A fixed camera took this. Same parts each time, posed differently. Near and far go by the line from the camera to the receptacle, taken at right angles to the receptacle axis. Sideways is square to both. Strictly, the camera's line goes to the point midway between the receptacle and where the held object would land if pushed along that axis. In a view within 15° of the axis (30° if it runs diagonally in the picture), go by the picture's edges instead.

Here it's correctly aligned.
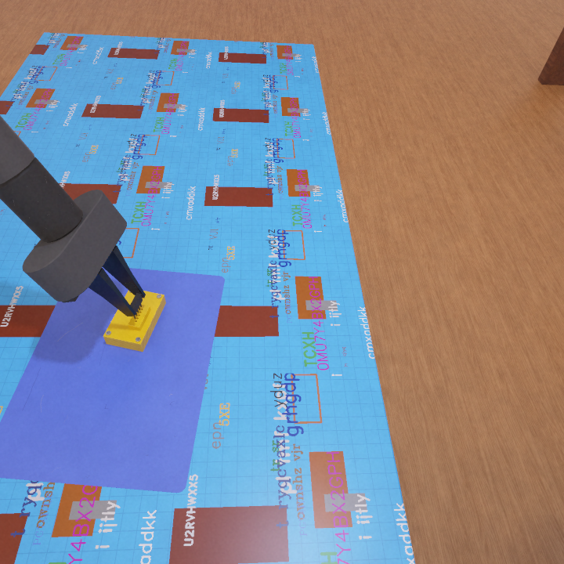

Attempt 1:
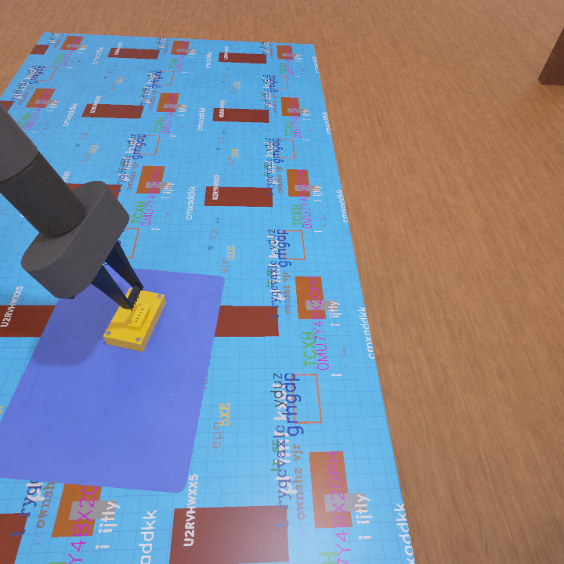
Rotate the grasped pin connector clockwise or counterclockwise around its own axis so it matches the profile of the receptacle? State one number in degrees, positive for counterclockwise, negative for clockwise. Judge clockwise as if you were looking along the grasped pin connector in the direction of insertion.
3
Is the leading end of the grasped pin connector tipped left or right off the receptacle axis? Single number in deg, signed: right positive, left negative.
-1
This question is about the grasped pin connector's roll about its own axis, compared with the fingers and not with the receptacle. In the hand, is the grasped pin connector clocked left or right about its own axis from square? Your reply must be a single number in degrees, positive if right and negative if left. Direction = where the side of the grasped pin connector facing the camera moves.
0

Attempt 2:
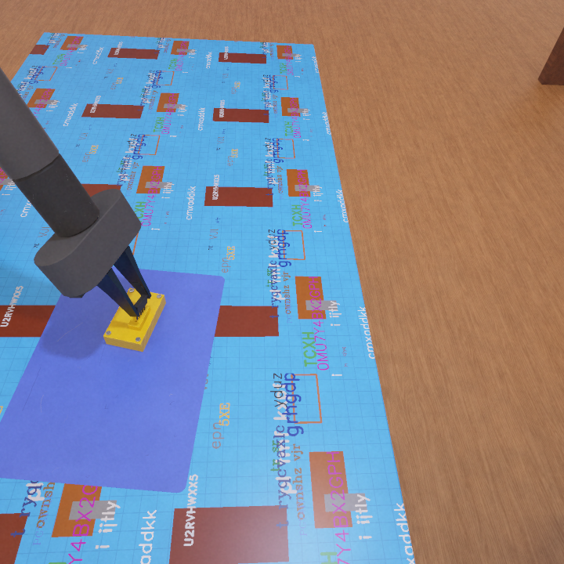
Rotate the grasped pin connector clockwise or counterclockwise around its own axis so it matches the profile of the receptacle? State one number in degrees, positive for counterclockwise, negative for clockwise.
4
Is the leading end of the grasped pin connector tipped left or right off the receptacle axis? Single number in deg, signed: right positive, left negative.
-9
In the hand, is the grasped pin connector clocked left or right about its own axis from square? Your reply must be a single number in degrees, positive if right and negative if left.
2

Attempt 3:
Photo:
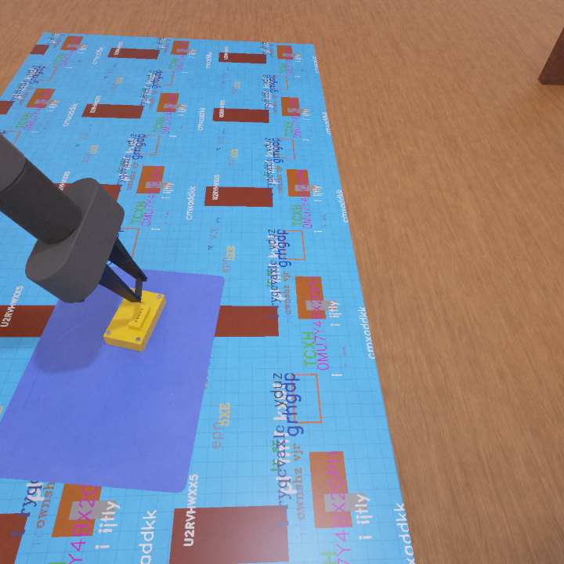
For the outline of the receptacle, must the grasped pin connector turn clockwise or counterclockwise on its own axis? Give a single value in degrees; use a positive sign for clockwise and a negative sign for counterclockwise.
17
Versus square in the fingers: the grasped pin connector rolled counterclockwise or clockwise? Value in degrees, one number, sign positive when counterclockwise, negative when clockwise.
12

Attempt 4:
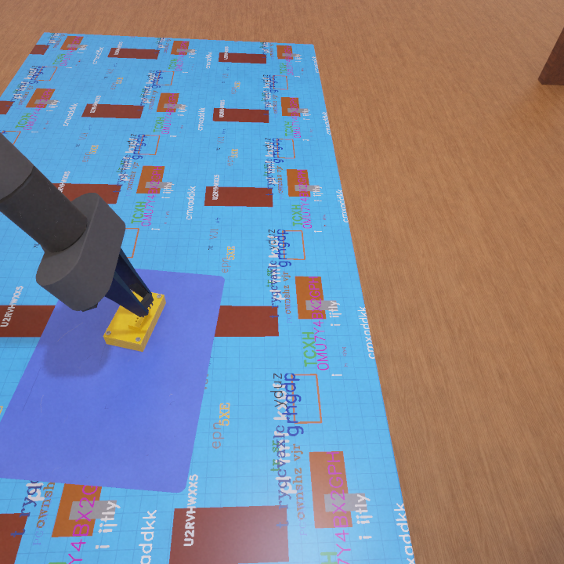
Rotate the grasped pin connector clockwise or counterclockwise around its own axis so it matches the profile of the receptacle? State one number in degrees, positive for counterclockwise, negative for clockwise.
15
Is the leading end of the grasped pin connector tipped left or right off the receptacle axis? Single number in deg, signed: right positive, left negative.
5
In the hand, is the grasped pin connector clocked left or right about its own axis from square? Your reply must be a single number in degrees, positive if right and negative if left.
-29

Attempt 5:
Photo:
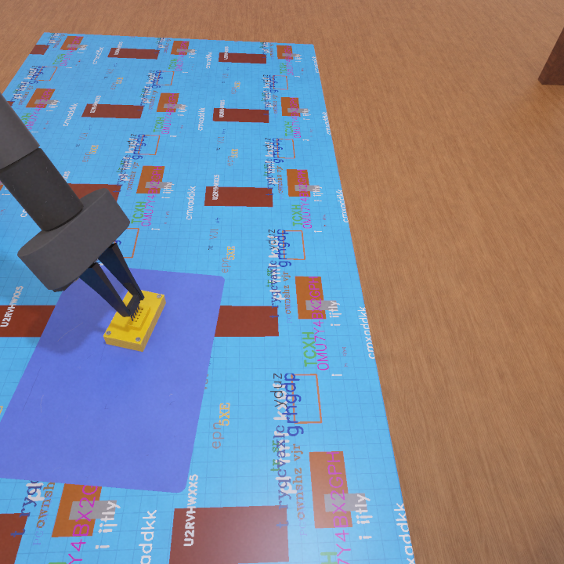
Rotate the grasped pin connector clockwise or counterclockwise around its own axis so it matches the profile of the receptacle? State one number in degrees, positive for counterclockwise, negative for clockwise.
0
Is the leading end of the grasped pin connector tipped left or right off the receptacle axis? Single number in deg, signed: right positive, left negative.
0
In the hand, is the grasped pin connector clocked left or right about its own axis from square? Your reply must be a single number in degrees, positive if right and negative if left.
8
